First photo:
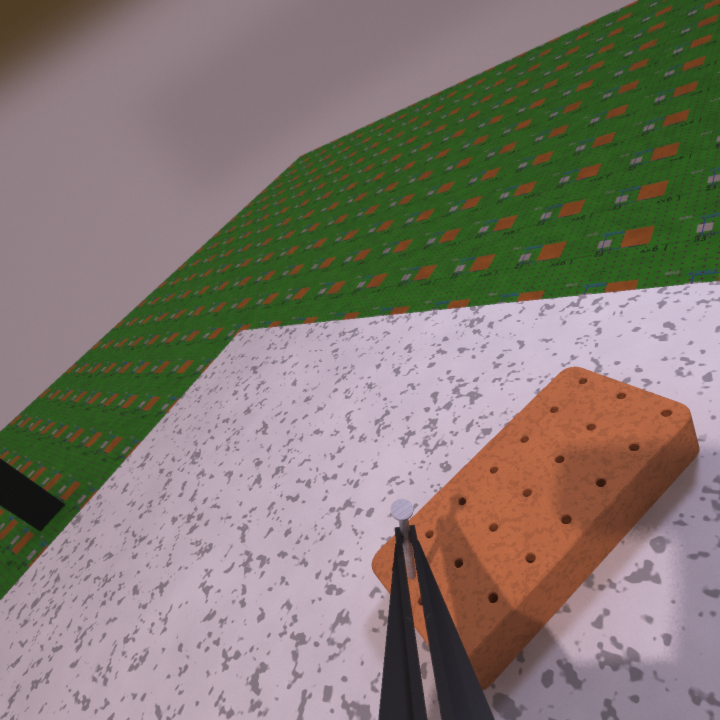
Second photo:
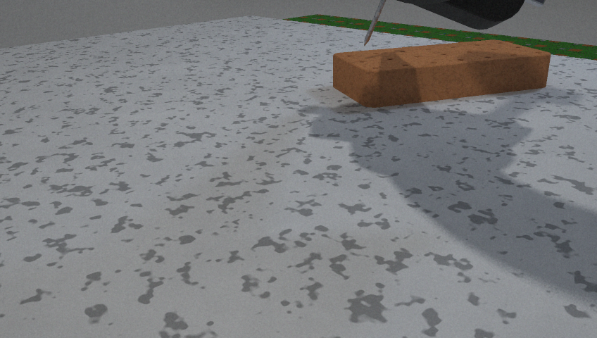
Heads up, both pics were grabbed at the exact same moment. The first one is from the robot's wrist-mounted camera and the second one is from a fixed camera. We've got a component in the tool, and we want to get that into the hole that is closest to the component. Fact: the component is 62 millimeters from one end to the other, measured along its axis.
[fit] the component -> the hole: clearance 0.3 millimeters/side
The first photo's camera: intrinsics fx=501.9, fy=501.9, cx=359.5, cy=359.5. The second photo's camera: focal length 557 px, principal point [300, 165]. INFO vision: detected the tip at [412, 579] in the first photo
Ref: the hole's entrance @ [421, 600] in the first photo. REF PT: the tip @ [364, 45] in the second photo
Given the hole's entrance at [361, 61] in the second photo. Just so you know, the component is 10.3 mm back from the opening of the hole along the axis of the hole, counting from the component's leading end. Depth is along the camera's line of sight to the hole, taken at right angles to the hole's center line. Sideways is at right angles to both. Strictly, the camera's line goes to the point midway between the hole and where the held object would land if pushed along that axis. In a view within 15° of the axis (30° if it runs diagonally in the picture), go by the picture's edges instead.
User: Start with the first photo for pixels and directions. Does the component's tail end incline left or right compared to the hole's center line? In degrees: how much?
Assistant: Right, 12 degrees
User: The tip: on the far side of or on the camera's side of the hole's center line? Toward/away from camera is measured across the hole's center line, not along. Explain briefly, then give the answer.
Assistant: The first photo: tip at [412, 579], hole at [421, 600]
The second photo: tip at [364, 45], hole at [361, 61]
Let g be the gap along the axis, d the offset away from the first photo's camera, and s the offset to the right in the first photo
s ≈ 3.0 mm
In the first photo it looks 8.1 mm out along the axis: 0.59 g + 0.81 d - 0.01 s = 8.1
In the second photo it looks 10.8 mm out along the axis: 0.98 g + 0.18 d + 0.09 s = 10.8
Solving: g = 10.3 mm, d = 2.6 mm
So: Far side
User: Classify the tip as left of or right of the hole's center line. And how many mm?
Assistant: Right, 3.0 mm
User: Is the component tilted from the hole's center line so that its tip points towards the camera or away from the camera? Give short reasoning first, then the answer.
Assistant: Tip at [412, 579]
50 mm back along its center line: [404, 525]
If it were straight, that would be at [353, 514]
The difference has a component of 35.7 px towards the camera
At about 2.02 px/mm, that's 35.7 / 2.02 = 17.7 mm
Its tail end leans asin(17.7 / 50) = 21° that way, so its tip points away from the camera
So: Away
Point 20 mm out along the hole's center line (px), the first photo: [400, 577]
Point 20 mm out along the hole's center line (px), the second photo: [362, 32]
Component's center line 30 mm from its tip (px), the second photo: [380, 6]
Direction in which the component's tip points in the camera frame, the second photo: [-0.30, 0.75, 0.59]
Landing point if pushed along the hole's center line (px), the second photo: [363, 60]
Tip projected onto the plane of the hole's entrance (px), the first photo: [423, 591]
